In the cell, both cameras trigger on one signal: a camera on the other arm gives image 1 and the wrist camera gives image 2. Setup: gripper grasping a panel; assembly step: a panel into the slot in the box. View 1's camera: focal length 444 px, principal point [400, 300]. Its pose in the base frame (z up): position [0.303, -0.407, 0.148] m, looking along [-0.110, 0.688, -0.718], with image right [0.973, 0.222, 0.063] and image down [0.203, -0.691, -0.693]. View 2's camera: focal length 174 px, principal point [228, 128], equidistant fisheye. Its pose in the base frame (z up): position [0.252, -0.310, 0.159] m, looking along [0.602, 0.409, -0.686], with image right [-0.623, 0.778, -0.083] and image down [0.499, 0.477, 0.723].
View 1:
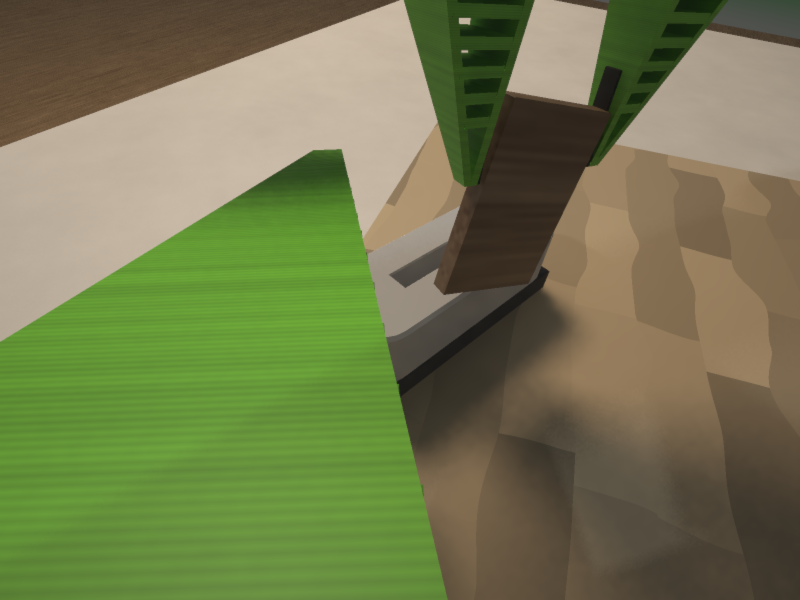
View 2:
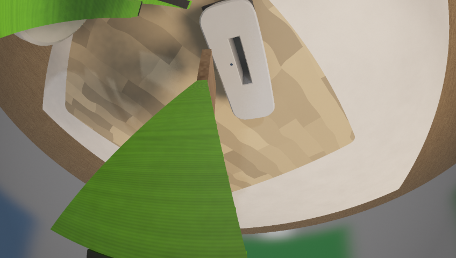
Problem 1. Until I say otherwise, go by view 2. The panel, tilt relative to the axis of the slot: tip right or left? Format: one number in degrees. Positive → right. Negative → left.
-7.4

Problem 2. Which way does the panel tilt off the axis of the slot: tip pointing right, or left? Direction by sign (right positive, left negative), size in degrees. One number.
-7.4

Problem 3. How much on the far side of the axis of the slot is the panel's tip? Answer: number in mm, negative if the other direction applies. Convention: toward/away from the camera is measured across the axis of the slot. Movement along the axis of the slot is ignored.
+10

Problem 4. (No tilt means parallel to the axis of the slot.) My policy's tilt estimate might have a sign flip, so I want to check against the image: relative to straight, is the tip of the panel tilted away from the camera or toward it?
The tip is tilted toward the camera.

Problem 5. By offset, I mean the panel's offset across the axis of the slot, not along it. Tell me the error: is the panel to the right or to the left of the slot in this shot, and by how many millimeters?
To the left, 22 millimeters

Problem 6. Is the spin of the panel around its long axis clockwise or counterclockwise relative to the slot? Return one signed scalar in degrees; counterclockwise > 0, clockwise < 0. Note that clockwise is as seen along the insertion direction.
-15.5

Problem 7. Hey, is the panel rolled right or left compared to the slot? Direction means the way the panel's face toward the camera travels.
right
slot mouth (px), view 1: [436, 258]
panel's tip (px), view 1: [483, 284]
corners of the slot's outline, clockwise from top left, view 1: [390, 274], [463, 233], [478, 242], [405, 286]
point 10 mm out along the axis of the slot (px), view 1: [440, 237]
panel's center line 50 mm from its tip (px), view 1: [543, 141]
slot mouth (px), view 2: [240, 62]
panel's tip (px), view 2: [209, 70]
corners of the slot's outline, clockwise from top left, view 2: [228, 39], [239, 36], [252, 83], [242, 85]
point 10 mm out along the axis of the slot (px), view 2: [240, 68]
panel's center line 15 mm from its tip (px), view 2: [208, 83]
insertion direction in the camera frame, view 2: [0.08, -0.72, 0.69]
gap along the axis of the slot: 5 mm
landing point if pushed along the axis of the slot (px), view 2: [210, 67]
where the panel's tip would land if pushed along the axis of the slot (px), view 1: [480, 294]

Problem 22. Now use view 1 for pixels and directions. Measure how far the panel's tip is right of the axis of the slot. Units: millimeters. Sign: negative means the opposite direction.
+18

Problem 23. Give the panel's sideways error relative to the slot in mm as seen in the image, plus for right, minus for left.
+18 mm
